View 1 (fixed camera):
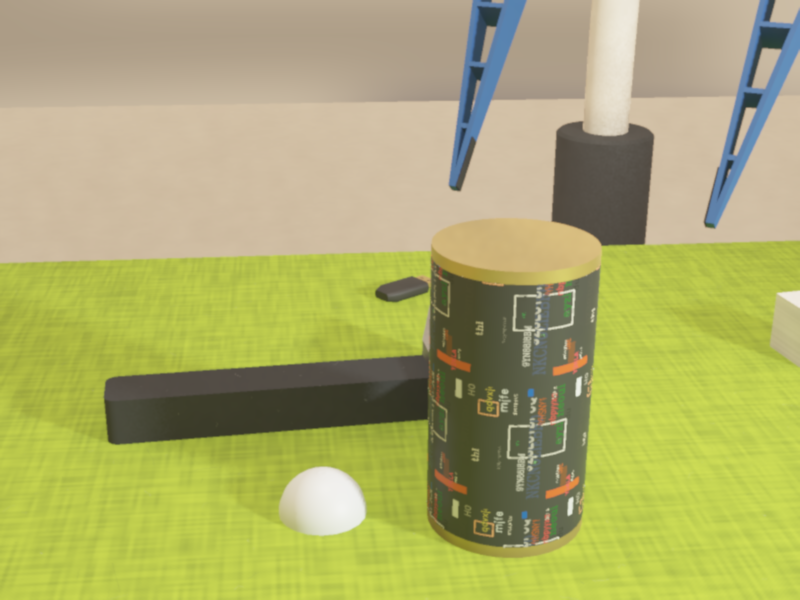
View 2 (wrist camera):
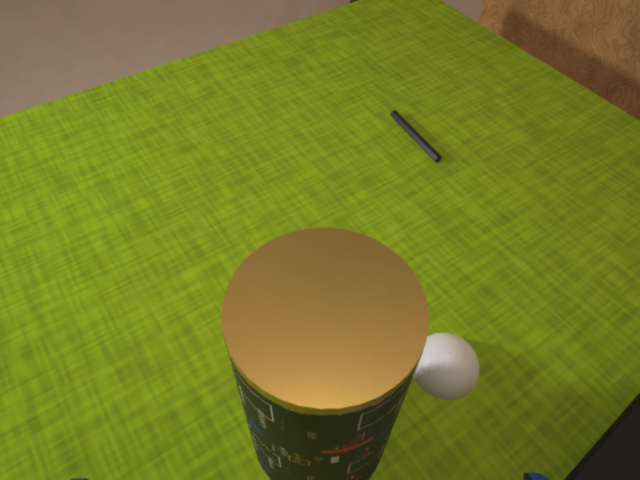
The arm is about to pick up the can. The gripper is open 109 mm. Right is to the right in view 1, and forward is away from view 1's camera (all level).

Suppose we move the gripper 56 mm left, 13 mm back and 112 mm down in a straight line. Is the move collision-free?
No
